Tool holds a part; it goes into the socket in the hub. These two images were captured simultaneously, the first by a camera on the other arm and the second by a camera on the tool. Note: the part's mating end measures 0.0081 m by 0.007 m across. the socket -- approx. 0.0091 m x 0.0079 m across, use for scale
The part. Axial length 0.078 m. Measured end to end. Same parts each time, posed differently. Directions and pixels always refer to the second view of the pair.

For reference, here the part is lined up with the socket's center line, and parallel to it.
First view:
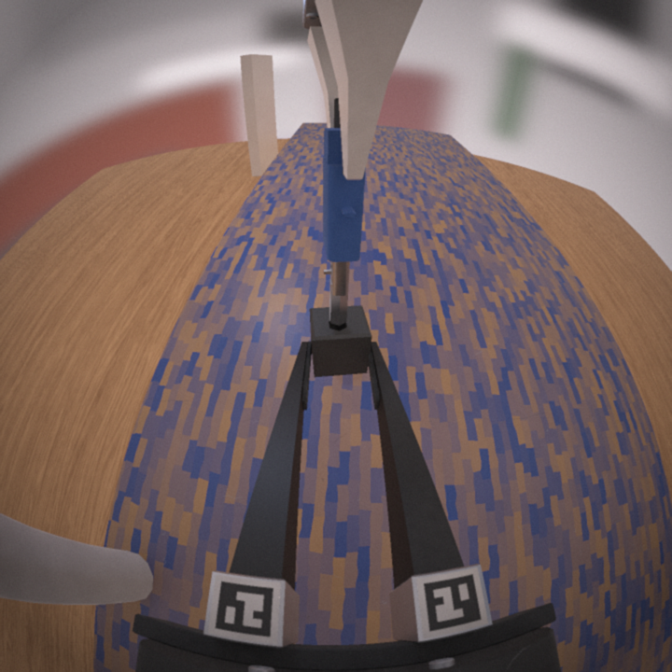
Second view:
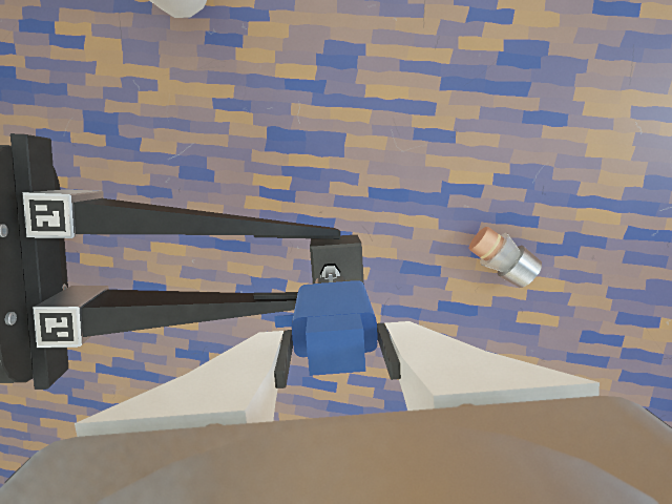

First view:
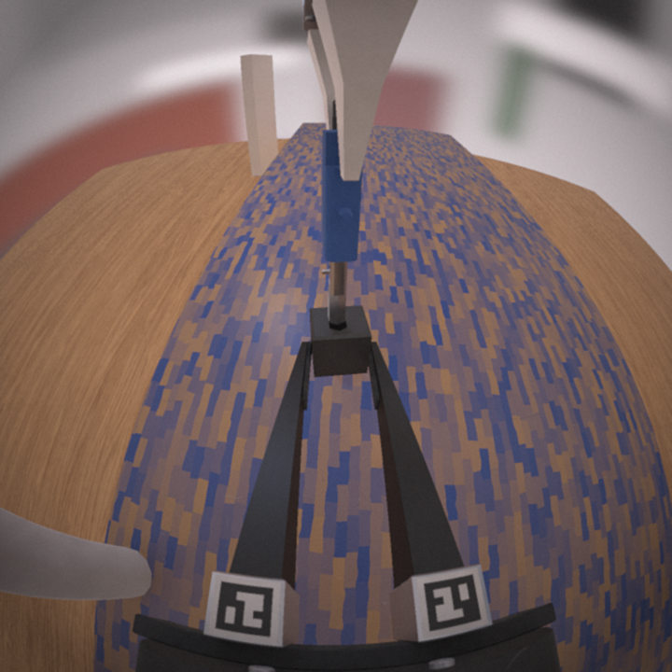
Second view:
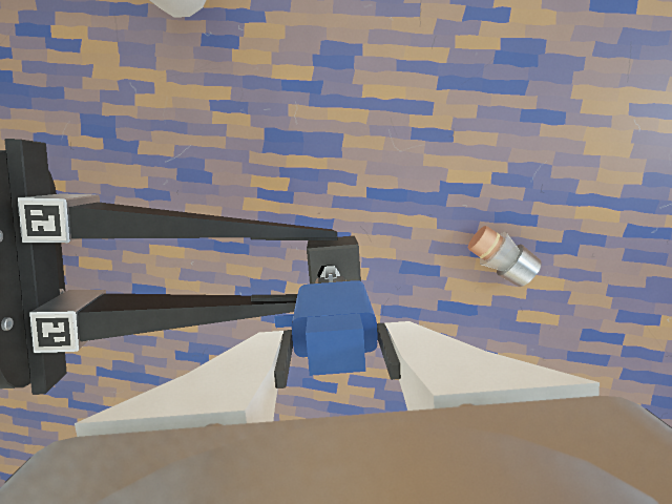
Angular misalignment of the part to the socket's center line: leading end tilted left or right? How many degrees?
0°
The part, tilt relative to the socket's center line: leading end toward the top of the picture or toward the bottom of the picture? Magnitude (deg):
0°
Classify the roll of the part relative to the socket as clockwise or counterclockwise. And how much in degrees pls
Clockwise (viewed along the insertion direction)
1° clockwise
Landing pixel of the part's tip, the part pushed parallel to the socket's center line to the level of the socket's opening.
(330, 272)
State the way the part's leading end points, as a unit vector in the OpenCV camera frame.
[-0.03, -0.19, 0.98]

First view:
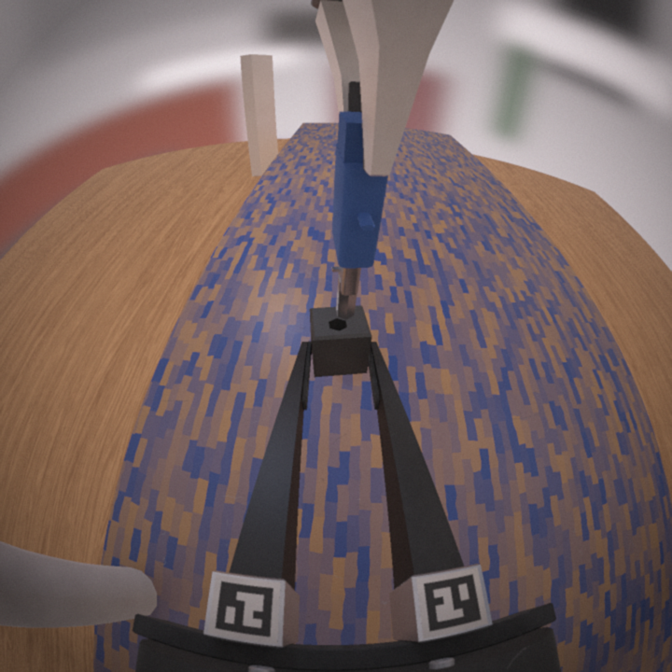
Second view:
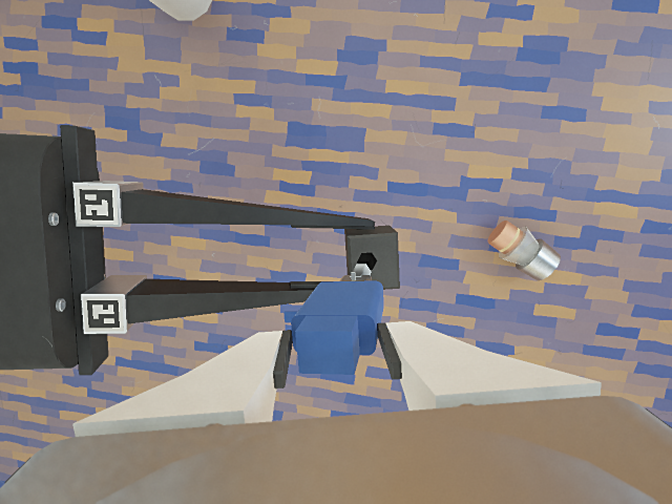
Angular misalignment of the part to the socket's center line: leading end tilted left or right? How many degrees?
12° right
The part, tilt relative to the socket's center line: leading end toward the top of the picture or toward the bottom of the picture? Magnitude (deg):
1° up
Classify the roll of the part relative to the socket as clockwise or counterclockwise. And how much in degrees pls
0°
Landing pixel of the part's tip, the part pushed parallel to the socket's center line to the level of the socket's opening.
(360, 267)
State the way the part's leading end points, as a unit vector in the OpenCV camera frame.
[0.18, -0.21, 0.96]
